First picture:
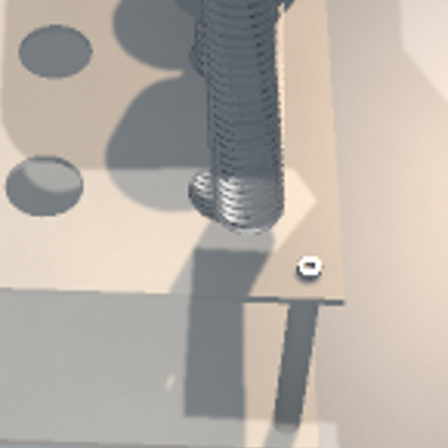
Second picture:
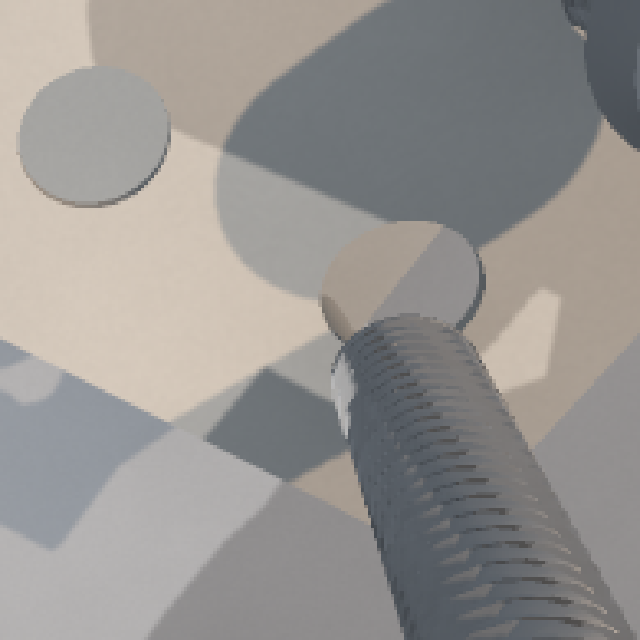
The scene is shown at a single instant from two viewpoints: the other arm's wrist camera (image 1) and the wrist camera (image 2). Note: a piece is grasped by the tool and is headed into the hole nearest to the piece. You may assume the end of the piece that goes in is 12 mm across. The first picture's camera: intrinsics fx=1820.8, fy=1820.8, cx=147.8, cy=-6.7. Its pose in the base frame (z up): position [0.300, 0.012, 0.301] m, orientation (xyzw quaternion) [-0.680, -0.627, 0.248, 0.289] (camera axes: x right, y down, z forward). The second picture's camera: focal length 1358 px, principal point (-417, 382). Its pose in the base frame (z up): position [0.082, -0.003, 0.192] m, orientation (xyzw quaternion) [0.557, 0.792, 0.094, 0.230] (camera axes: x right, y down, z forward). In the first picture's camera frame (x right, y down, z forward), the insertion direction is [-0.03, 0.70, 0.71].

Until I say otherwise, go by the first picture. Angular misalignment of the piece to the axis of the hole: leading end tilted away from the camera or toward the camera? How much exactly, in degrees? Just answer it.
3° away
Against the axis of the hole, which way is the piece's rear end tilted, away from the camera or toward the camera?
toward
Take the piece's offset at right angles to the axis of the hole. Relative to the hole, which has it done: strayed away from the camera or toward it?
toward
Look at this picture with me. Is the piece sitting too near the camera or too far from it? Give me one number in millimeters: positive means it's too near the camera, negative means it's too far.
+5.4 mm
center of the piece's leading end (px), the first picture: (249, 206)
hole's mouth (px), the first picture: (227, 192)
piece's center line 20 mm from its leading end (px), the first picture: (246, 130)
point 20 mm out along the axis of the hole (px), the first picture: (234, 113)
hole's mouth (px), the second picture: (401, 290)
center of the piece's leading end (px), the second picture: (403, 373)
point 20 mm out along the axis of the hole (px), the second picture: (470, 380)
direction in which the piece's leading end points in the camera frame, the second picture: [0.35, -0.39, 0.85]
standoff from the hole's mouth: 3.6 mm
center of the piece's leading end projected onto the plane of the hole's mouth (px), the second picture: (393, 358)
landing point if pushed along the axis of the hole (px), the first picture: (247, 220)
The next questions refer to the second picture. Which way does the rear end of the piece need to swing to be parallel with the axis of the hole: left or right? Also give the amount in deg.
6° right
